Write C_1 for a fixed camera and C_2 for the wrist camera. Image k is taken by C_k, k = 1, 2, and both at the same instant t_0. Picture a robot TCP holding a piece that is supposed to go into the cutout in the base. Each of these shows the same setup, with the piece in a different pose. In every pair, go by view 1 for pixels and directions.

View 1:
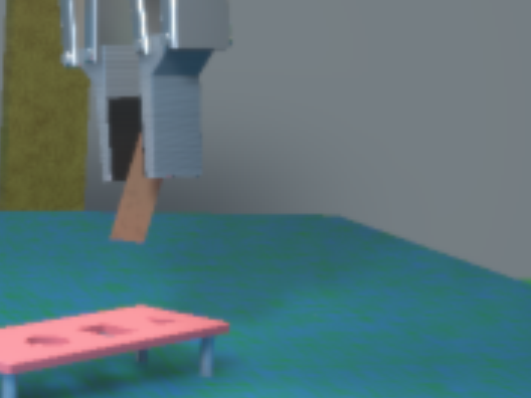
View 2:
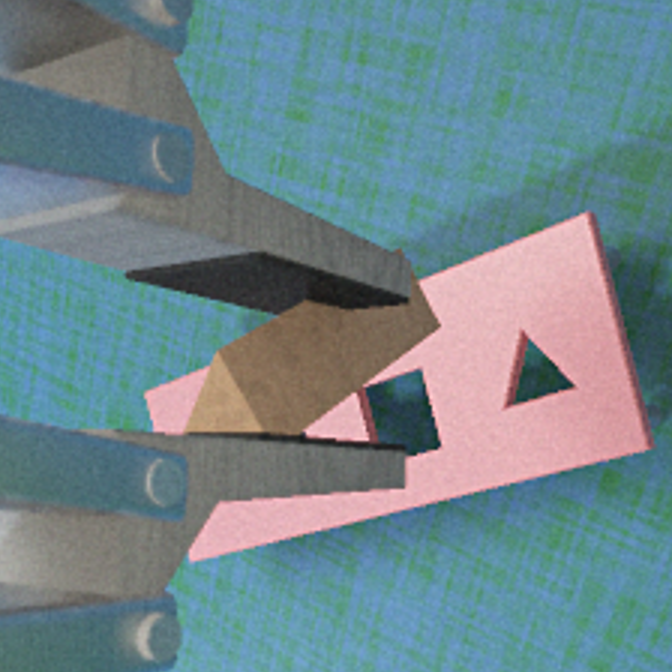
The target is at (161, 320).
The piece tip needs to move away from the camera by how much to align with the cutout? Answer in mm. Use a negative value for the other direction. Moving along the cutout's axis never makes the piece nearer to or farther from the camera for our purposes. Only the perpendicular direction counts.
-6.1
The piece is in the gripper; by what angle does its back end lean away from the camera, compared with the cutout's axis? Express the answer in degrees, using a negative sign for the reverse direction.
-11
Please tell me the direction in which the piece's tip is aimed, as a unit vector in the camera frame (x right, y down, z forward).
[-0.26, 0.93, 0.28]

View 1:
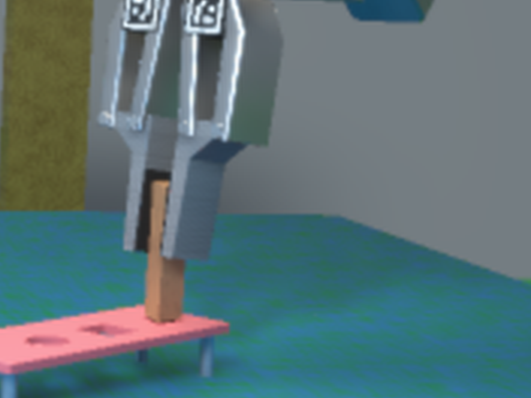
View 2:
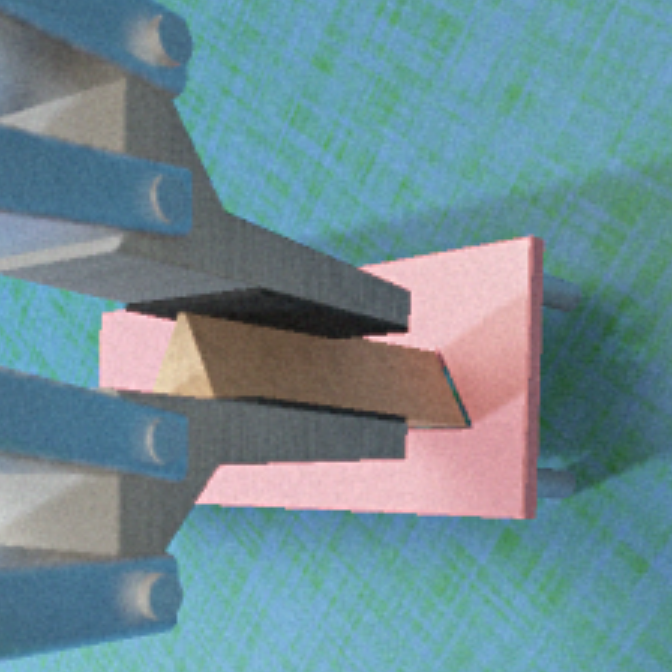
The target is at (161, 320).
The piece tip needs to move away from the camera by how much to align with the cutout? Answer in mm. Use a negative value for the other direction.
0.1
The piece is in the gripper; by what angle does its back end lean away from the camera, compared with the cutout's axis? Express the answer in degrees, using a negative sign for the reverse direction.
0
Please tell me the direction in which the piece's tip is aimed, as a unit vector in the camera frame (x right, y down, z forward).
[-0.05, 1.00, 0.08]

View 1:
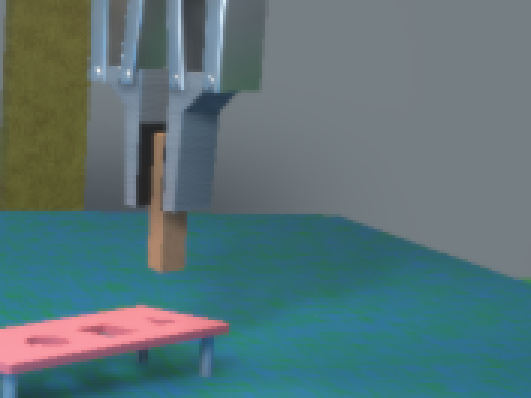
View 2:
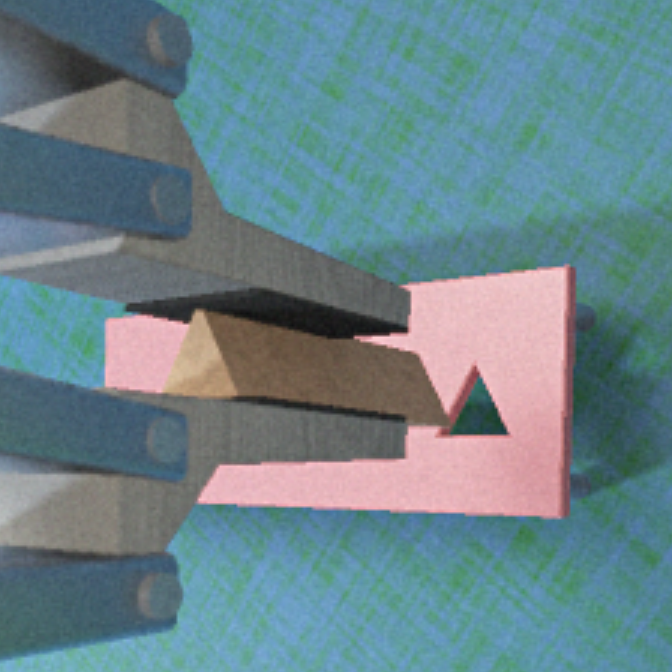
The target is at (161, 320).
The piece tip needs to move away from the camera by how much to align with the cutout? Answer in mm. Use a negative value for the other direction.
0.0
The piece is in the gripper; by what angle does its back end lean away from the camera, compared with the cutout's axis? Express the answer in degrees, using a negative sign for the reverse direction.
0
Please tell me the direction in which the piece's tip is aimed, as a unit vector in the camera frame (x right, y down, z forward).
[-0.04, 1.00, 0.08]

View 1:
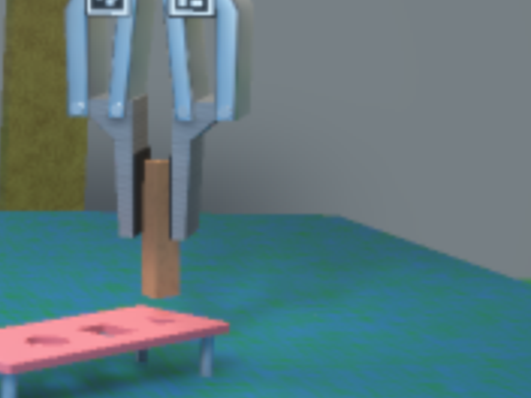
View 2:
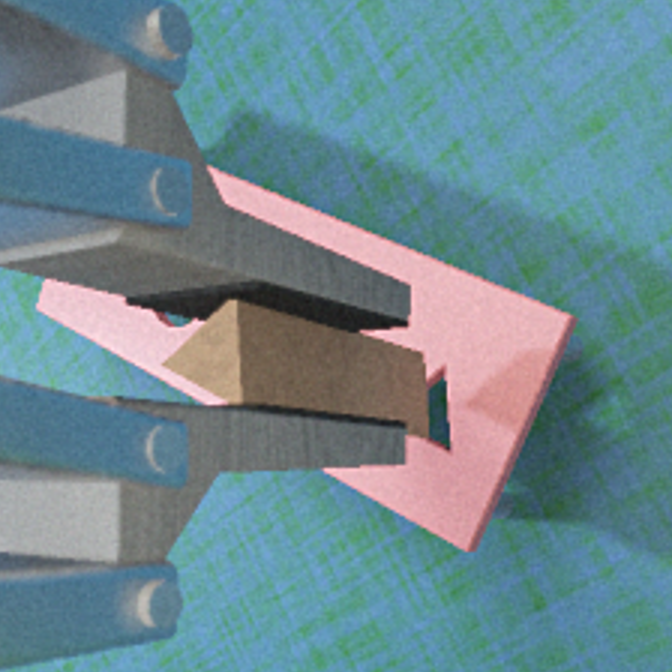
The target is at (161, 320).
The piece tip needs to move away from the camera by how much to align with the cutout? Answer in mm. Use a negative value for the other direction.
-1.2
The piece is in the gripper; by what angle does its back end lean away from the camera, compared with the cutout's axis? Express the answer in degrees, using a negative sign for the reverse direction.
2
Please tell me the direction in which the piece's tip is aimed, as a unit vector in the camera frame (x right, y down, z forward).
[-0.01, 1.00, 0.04]
